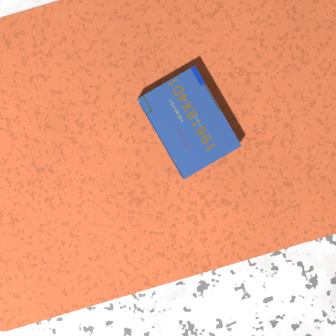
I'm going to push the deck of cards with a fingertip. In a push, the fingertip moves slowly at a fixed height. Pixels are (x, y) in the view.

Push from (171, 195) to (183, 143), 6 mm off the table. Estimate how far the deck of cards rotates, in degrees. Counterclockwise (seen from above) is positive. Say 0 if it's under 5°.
20
